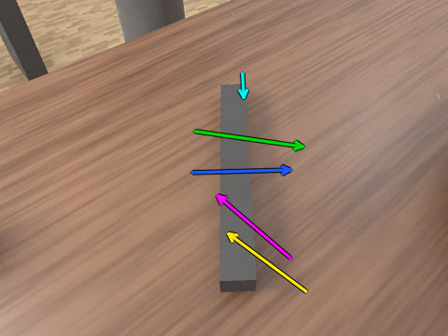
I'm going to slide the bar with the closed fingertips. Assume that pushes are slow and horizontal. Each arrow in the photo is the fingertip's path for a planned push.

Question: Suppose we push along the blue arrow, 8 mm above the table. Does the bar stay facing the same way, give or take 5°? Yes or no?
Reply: No
